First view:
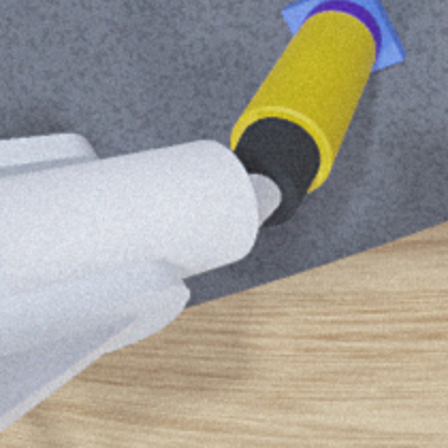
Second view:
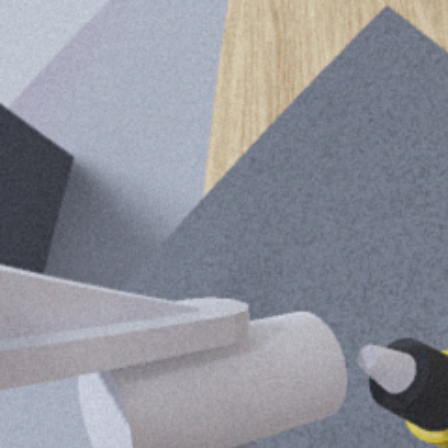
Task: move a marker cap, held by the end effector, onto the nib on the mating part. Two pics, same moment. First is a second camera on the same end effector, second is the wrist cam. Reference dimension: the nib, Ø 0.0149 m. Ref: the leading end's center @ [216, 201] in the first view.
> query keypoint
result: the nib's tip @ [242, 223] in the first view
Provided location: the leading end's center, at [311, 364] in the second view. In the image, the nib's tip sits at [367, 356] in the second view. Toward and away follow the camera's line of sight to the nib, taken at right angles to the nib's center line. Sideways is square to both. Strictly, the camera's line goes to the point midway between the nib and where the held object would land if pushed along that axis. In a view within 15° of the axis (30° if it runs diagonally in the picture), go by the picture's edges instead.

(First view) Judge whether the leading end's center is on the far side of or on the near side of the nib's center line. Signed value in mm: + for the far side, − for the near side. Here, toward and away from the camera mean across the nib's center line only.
-6
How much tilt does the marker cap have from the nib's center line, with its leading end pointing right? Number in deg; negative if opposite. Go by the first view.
33
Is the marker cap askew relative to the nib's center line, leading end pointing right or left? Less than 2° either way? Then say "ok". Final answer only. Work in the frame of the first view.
Right
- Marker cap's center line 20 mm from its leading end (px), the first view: [98, 231]
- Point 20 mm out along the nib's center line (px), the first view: [198, 307]
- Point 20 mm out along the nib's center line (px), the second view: [281, 308]
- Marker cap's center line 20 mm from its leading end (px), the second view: [209, 390]
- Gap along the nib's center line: 5 mm
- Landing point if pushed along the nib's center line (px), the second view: [333, 375]
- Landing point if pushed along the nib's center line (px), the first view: [228, 181]
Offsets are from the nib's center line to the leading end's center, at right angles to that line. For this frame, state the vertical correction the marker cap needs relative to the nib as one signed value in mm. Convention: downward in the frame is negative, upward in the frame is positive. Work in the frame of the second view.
+6 mm
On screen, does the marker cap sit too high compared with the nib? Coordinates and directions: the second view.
No
